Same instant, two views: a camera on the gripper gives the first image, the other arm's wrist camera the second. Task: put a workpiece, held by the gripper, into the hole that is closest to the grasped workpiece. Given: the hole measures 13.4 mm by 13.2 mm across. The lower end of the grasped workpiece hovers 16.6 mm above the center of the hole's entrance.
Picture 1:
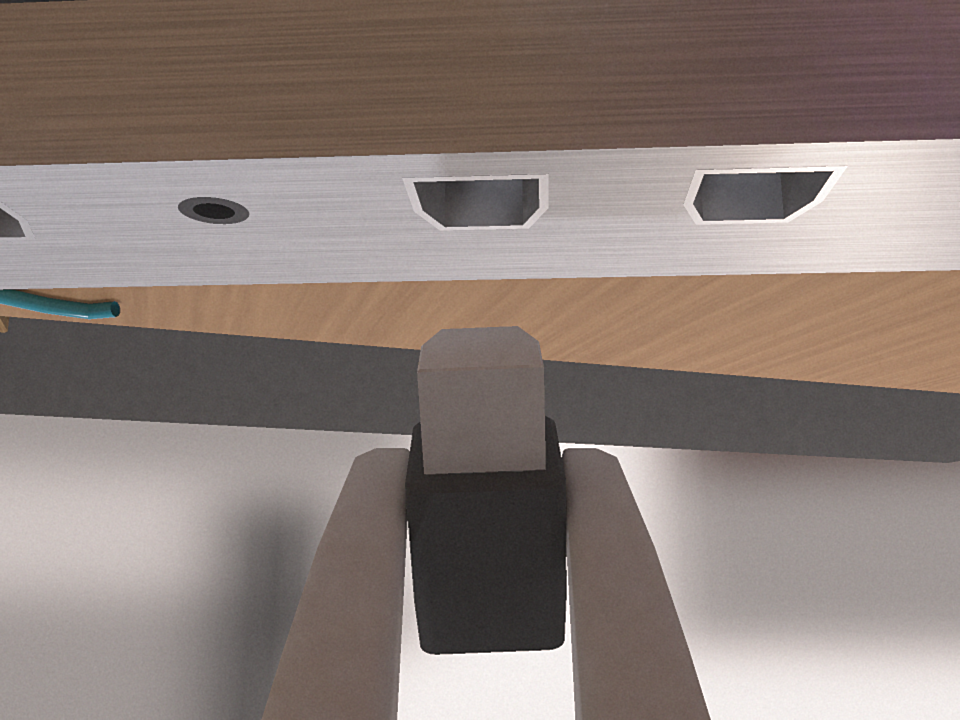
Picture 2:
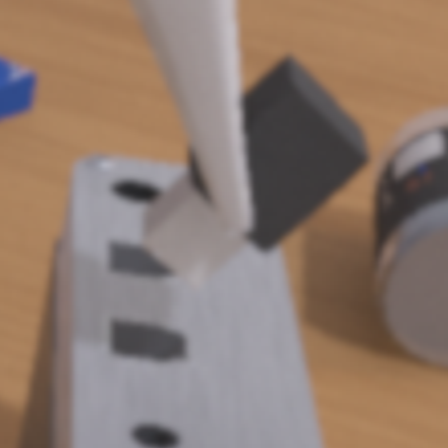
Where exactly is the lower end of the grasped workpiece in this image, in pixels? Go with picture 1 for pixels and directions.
(480, 346)
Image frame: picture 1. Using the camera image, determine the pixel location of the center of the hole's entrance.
(479, 204)
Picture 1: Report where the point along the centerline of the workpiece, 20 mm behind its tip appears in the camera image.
(487, 506)
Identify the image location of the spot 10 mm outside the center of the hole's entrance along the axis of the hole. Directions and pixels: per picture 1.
(479, 288)
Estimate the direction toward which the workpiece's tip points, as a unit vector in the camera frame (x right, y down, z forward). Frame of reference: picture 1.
[-0.04, -0.93, -0.36]
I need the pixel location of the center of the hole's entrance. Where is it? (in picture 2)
(148, 341)
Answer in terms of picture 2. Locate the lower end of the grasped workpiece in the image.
(168, 252)
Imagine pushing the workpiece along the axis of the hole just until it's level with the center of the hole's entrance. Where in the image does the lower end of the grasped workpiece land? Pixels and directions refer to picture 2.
(148, 341)
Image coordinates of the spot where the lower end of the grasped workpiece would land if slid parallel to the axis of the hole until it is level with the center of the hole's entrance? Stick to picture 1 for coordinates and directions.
(480, 204)
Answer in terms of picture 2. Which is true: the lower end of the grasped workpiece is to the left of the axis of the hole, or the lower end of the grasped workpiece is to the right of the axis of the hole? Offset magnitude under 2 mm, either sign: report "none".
none
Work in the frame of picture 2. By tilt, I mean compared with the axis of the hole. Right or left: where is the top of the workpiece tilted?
right
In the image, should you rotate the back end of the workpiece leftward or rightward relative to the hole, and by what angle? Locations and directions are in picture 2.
Leftward, 34°
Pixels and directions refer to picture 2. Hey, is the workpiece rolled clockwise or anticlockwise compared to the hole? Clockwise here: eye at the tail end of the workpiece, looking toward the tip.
clockwise
